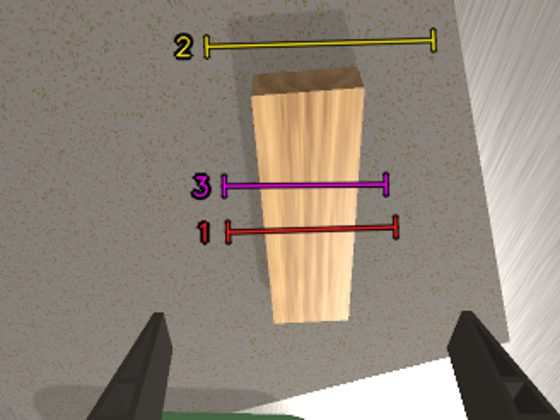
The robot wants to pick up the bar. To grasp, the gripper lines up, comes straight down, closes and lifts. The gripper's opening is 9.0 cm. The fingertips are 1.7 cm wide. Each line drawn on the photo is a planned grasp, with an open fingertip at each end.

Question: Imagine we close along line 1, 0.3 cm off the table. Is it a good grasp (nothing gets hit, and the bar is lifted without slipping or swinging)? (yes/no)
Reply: yes
